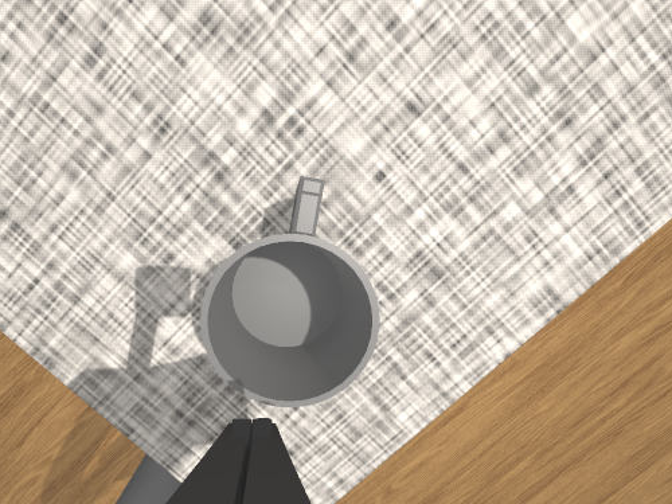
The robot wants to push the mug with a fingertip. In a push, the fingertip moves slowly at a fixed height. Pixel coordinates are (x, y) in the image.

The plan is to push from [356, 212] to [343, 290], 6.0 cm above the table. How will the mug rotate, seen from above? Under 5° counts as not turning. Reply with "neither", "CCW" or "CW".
CW
